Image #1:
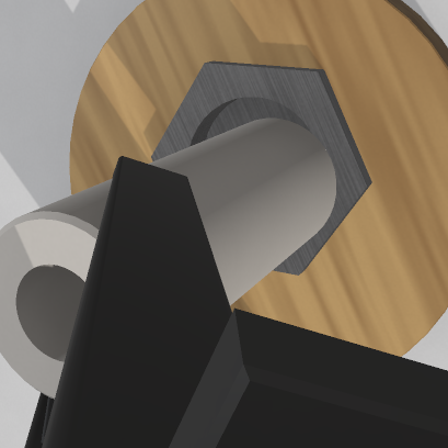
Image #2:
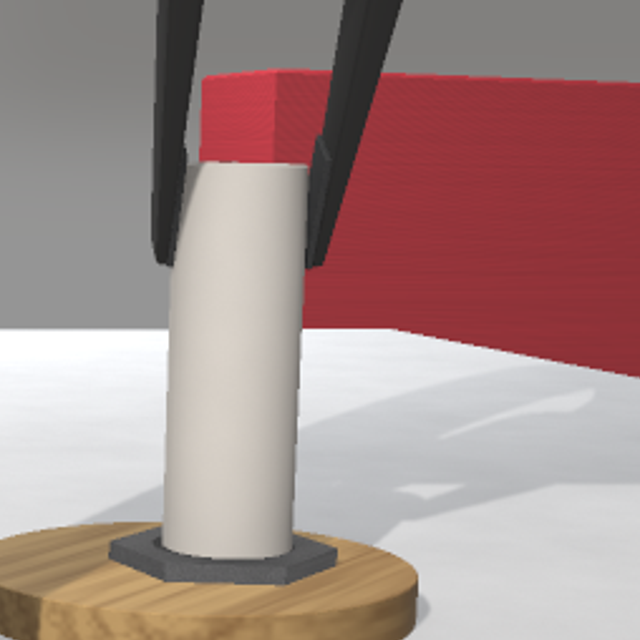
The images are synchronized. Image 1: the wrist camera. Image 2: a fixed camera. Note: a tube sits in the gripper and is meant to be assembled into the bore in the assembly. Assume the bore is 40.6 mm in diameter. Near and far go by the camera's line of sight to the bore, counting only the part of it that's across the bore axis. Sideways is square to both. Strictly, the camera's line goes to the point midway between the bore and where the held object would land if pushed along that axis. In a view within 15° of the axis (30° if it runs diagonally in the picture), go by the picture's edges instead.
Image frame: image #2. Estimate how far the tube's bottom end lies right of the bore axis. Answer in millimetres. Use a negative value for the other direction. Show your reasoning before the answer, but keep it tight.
Leading end at [227, 545], bore at [223, 544]
Gap along the axis ≈ 1.3 mm
Pushed straight in, it lands at [226, 549]
Its miss has a component of 4.0 px right
Scale that way ≈ 3.54 px/mm
Offset = 4.0 / 3.54 = 1.1 mm
=> 1.1

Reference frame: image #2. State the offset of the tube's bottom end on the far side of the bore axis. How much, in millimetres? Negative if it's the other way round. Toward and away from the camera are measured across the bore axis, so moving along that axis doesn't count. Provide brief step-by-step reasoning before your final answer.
Image #2: leading end at [227, 545], bore at [223, 544]
Image #1: leading end at [272, 184], bore at [252, 170]
Let g be the gap along the axis, d the offset away from image #2's camera, and s the offset to the right in image #2
s ≈ 1.1 mm
In image #2 it looks -0.1 mm out along the axis: 0.98 g + 0.2 d = -0.1
In image #1 it looks 5.9 mm across the axis (down is positive): -0.9 d - 0.43 s = 5.9
Solving: g = 1.3 mm, d = -7.1 mm
=> -7.1

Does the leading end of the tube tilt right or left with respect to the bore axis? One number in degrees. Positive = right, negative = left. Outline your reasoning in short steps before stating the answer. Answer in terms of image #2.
Leading end at [227, 545]
50 mm back along its center line: [233, 368]
If it were straight, that would be at [233, 368]
The difference has a component of 0.1 px right
At about 3.63 px/mm, that's 0.1 / 3.63 = 0.0 mm
Its rear end leans asin(0.0 / 50) = 0° that way
=> 0

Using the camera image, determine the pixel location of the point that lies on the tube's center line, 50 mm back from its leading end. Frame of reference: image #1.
[194, 231]

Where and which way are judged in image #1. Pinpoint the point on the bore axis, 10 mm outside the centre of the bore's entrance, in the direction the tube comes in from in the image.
[238, 178]

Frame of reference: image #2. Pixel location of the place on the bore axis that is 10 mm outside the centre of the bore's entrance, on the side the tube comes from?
[224, 510]

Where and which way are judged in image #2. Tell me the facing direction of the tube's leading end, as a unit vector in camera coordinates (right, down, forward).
[-0.02, 0.98, 0.20]

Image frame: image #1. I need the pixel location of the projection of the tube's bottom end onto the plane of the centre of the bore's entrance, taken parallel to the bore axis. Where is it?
[273, 183]

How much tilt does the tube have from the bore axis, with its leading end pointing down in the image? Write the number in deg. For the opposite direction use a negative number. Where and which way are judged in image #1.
0

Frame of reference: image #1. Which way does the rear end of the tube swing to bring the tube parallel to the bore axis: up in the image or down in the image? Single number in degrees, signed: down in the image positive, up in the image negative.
0
